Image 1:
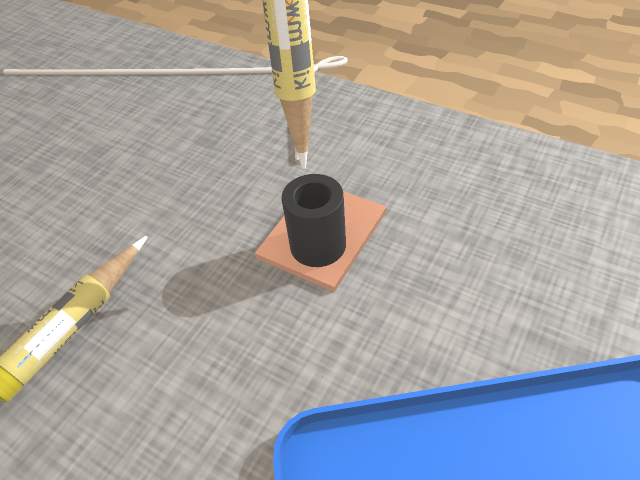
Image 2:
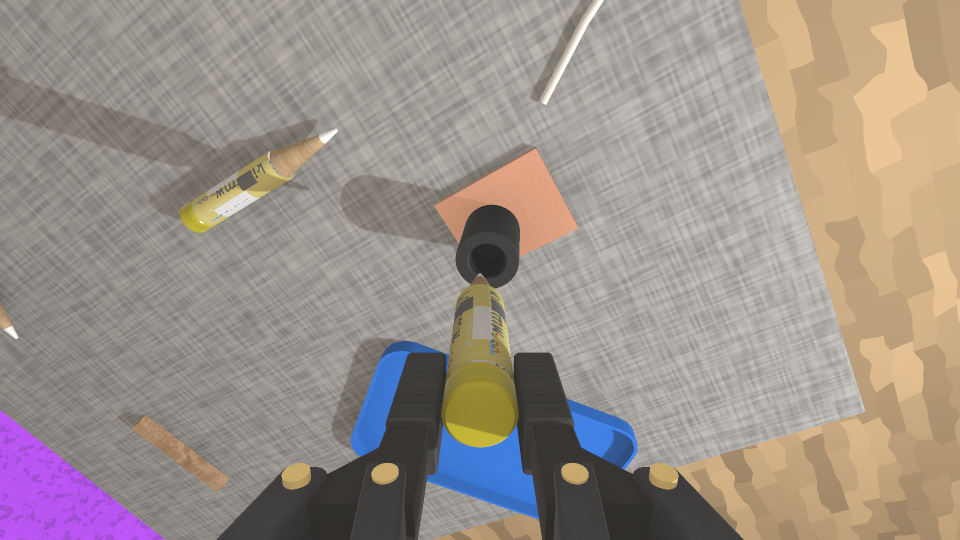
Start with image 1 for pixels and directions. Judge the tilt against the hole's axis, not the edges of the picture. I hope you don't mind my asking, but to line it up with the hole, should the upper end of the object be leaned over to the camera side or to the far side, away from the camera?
Camera side
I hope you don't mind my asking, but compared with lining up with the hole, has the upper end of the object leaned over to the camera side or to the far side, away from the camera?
Far side
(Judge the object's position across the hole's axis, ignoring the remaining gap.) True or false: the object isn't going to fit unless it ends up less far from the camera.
True
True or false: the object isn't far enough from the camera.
False
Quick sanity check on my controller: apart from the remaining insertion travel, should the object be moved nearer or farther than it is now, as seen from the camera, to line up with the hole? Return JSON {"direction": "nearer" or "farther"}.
{"direction": "nearer"}
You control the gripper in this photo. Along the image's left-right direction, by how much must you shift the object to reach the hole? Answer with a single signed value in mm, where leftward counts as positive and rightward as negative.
-3 mm
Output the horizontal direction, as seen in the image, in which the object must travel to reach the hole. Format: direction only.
right
